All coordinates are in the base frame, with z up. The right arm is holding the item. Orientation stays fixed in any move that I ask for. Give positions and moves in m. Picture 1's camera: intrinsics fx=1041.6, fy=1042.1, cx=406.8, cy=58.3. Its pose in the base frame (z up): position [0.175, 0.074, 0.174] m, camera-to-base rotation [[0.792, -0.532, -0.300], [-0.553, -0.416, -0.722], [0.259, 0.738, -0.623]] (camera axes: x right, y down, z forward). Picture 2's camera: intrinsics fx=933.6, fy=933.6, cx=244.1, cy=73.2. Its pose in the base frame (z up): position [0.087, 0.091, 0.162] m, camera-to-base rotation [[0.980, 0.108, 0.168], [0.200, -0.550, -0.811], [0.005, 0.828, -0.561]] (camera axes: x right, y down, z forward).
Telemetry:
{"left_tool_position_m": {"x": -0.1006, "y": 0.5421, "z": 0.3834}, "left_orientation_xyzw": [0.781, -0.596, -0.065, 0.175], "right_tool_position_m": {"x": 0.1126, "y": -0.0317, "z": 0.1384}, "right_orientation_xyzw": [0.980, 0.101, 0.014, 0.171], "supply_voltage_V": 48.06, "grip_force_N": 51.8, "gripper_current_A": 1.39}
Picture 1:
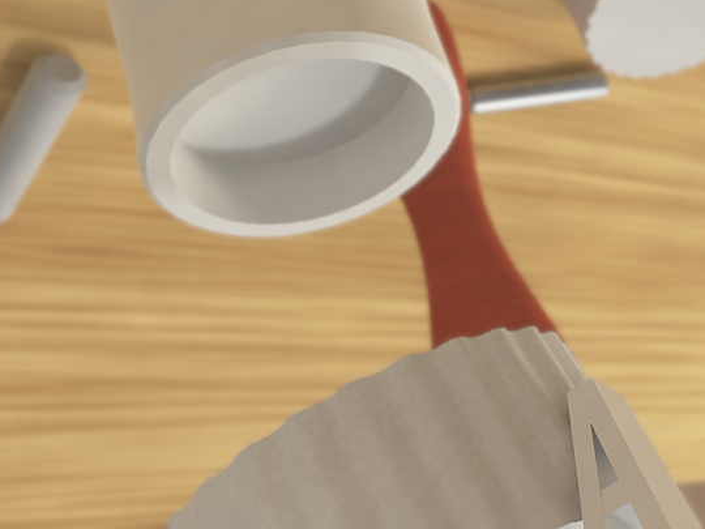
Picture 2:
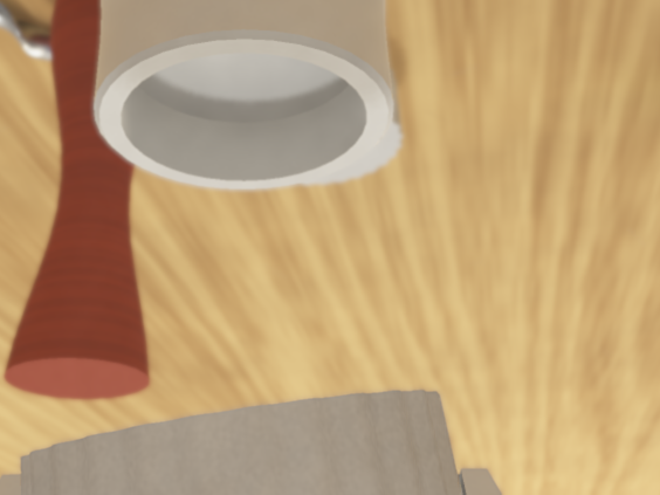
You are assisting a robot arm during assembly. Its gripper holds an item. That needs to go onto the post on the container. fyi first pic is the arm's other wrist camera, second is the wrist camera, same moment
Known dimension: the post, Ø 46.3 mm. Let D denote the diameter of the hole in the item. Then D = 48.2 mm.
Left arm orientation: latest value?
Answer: [0.781, -0.596, -0.065, 0.175]

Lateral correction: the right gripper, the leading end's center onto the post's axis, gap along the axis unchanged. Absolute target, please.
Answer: {"x": 0.1143, "y": -0.0319, "z": 0.1384}
